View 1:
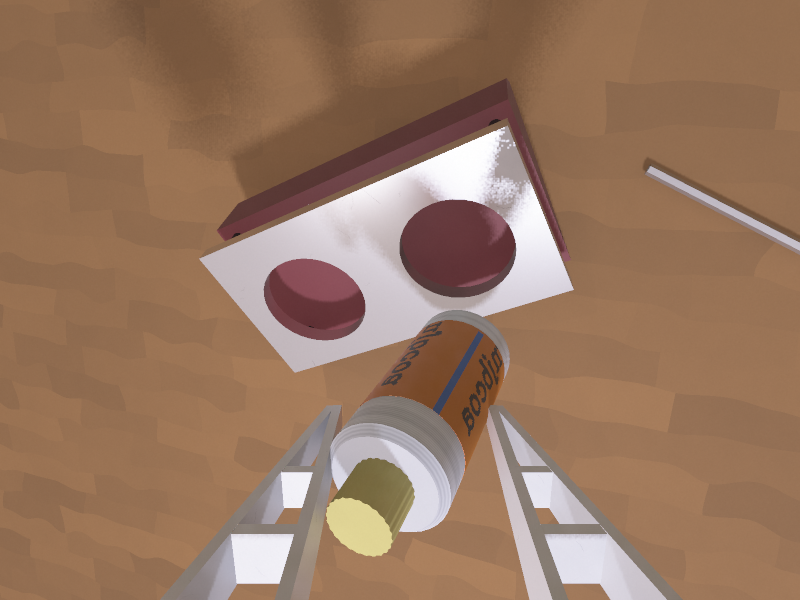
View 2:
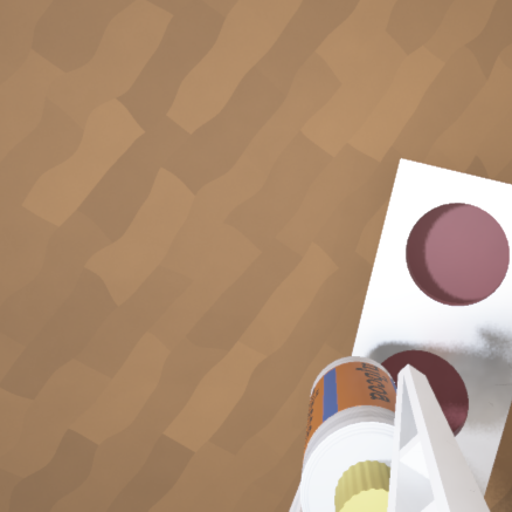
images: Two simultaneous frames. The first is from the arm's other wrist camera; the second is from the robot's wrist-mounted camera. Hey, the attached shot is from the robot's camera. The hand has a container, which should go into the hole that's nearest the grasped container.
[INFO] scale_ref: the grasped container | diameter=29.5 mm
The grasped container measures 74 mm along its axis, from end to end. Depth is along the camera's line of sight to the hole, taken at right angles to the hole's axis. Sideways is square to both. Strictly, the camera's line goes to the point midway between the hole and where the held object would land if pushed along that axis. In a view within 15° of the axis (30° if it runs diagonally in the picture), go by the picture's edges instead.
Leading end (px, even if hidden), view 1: (464, 349)
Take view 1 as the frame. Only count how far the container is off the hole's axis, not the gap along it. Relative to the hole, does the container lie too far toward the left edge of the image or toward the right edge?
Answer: It lies too far toward the right edge.
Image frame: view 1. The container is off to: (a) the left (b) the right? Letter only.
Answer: b
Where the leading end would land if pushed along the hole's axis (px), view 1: (467, 298)
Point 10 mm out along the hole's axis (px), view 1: (455, 268)
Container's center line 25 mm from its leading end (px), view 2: (358, 426)
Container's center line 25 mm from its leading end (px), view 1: (439, 392)
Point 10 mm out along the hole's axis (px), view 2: (413, 410)
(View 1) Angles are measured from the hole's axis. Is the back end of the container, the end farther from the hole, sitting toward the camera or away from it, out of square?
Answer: Toward the camera
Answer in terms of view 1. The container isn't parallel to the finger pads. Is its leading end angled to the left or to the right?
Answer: Right
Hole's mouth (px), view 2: (417, 399)
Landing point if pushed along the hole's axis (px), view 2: (372, 372)
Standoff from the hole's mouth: 26.3 mm
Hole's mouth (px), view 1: (456, 251)
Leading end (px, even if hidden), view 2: (353, 397)
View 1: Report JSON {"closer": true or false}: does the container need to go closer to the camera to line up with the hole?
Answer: {"closer": true}
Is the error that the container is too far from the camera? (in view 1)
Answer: Yes
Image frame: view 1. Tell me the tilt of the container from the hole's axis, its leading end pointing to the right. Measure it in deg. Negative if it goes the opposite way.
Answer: 15
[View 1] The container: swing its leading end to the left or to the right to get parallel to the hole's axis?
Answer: Left
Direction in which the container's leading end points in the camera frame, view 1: [0.38, -0.38, 0.85]
